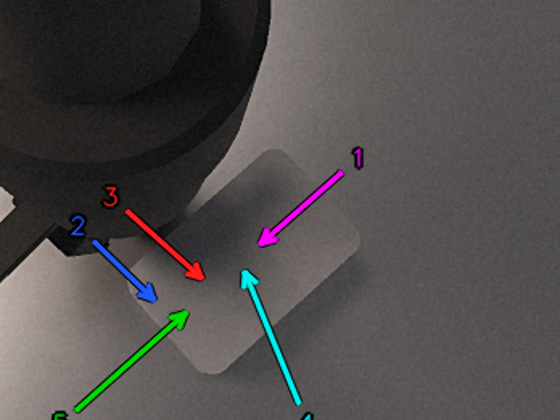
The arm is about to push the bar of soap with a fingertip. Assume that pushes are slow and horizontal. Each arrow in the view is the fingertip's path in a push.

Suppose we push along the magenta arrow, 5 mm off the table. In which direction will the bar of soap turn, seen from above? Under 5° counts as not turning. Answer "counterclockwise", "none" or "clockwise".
none
